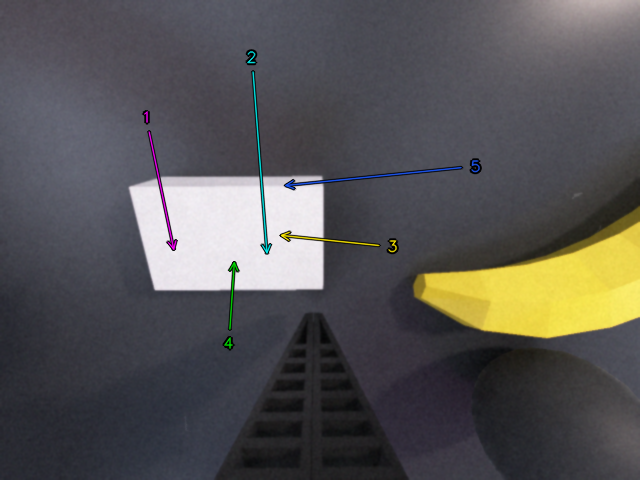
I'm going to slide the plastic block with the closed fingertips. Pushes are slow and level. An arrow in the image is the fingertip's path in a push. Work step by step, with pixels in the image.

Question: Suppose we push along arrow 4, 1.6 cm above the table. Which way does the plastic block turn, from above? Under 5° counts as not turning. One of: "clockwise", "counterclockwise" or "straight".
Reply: Center of mass: (240, 231)
Path: (229, 329) to (234, 262)
The line of the push goes through the center of mass.
That leaves almost no lever to turn it.
Answer: straight
